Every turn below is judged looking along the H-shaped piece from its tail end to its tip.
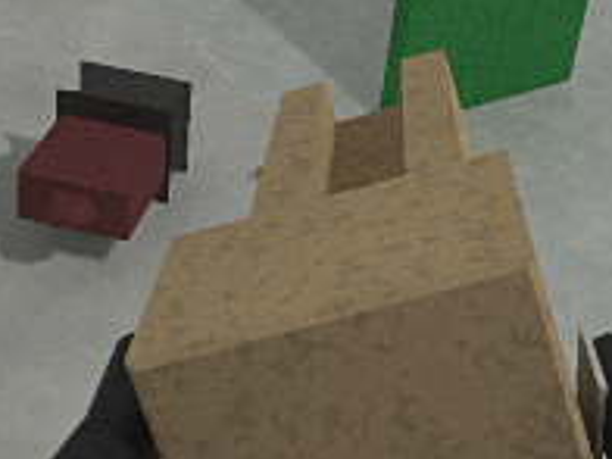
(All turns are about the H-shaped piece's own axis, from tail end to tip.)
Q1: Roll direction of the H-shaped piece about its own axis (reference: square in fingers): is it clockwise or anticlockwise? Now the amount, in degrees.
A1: Anticlockwise, 16°
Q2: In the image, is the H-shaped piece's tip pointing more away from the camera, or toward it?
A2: Away
